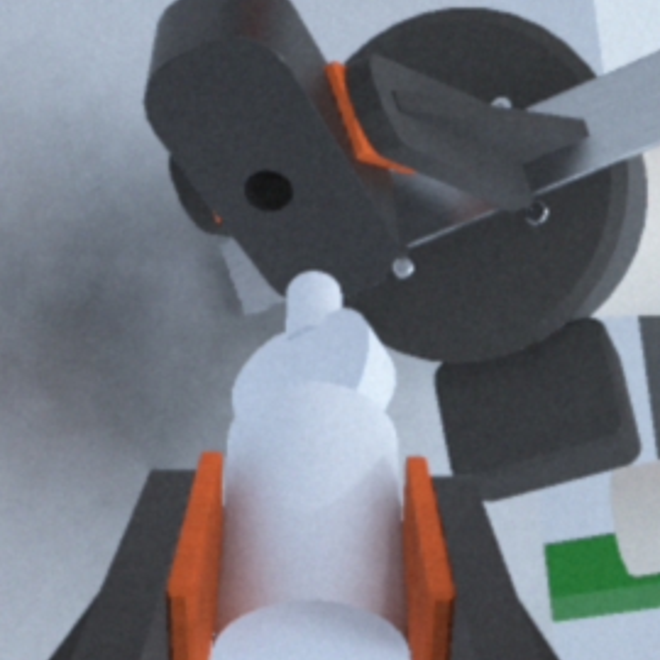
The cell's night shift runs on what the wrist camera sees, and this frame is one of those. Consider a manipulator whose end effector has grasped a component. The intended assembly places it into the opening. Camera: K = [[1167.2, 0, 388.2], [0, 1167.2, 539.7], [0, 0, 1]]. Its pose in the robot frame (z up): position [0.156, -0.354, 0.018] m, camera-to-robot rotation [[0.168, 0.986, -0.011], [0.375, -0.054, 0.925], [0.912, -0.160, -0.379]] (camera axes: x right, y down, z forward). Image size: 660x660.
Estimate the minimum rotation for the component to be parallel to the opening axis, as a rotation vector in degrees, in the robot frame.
[1, 2, 3]
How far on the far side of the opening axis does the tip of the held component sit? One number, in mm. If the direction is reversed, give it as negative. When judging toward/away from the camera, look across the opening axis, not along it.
-6
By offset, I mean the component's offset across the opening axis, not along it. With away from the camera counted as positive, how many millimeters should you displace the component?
6 mm
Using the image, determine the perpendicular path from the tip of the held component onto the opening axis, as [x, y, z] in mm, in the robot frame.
[1.9, 0.7, -8.4]
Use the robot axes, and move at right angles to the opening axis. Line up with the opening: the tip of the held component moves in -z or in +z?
-z
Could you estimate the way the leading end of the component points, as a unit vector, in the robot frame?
[-0.76, 0.63, -0.16]
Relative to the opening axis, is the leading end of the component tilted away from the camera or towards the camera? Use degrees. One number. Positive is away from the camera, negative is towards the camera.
3
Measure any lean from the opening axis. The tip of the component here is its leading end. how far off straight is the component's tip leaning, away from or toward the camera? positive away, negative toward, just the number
+3°
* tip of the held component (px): (314, 292)
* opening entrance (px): (268, 191)
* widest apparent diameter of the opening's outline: 50 px
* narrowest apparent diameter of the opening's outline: 41 px
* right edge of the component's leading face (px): (340, 293)
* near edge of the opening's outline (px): (269, 170)
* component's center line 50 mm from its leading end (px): (311, 609)
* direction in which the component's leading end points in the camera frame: [-0.04, -0.76, 0.65]
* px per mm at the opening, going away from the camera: 5.9
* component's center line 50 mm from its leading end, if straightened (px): (307, 626)
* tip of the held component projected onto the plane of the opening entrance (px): (316, 160)
